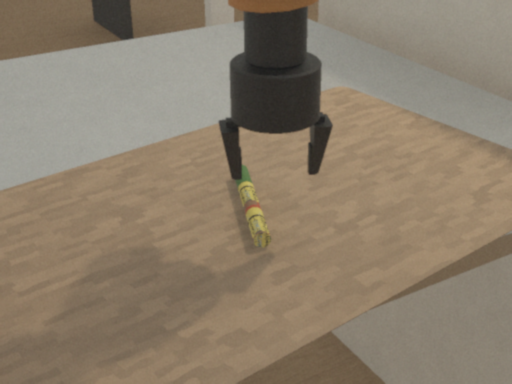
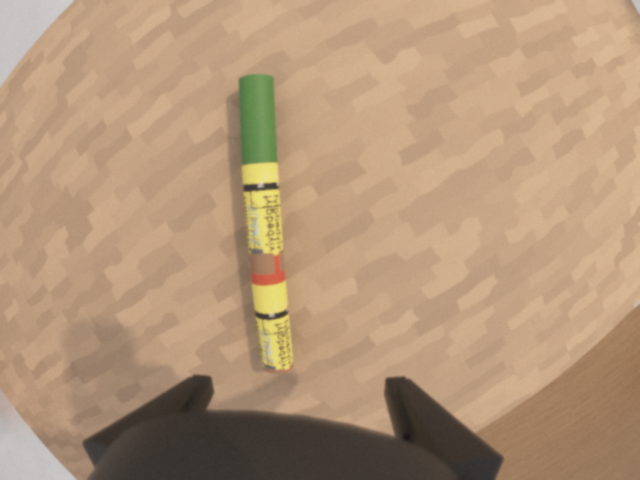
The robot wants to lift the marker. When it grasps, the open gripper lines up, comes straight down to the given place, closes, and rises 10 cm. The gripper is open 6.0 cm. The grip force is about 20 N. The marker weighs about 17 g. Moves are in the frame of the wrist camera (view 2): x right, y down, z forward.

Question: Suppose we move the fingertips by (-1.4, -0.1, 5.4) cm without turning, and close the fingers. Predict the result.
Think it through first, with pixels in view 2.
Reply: Open fingertips: (219, 338) and (336, 339)
Their height above the table: 0.7 cm
Way in: clear.
The fingers overlap it by 0.9 cm from their tips.
Width at the pads: 1.5 cm
Once gripped, the pads press on it head-on.
Weight: about 17 g
Center of mass: (264, 230), 5.6 cm horizontally from the middle of where it's gripped
The pads can hold that.
Answer: It's held firmly, and lifts cleanly.
